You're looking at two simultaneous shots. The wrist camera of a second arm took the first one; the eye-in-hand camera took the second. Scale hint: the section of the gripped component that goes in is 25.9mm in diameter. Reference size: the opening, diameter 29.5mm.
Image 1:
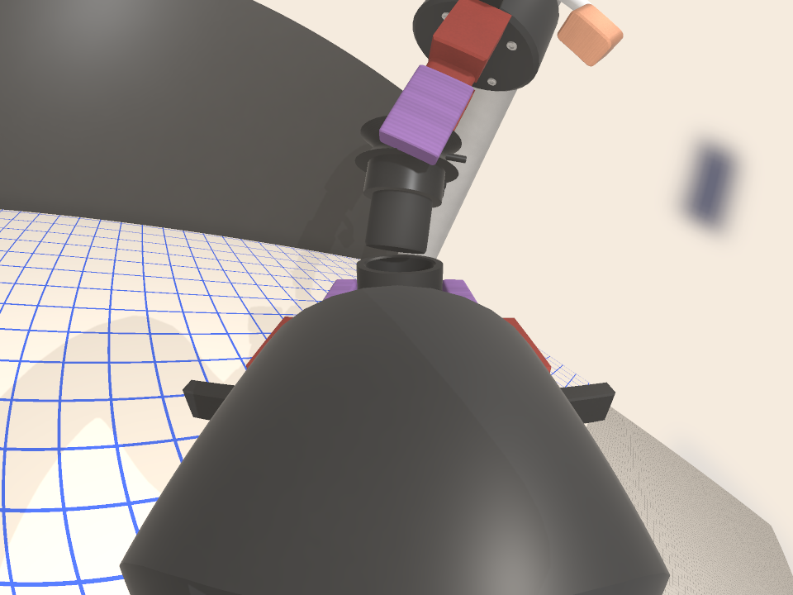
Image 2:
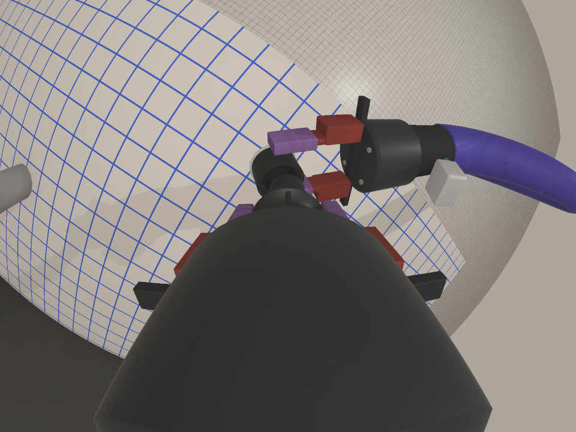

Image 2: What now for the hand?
Swing the gripped component's back end 12 degrees to the right and 13 degrees further from the camera, pivoting on its tip. Shift the gripped component 2.0 mm to the left and 2.7 mm nearer to the camera. Then guide it straight in.
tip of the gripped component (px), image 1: [395, 249]
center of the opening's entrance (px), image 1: [399, 262]
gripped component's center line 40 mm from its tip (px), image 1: [408, 159]
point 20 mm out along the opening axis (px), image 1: [399, 216]
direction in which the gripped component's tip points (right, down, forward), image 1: [-0.14, 0.99, 0.07]
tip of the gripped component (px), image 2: [286, 188]
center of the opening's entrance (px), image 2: [281, 182]
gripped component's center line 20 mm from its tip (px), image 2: [287, 204]
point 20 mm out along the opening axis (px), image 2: [288, 199]
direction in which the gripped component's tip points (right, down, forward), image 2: [-0.02, -0.62, 0.78]
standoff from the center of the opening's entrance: 6.3 mm
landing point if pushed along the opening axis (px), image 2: [284, 183]
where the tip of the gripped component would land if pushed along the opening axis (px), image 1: [395, 264]
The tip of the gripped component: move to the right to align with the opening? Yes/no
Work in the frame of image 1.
yes
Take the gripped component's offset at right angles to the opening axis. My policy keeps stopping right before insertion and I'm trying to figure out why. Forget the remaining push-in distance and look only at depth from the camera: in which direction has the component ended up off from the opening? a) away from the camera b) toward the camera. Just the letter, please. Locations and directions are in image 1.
b
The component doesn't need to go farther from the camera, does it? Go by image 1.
Yes, it does.
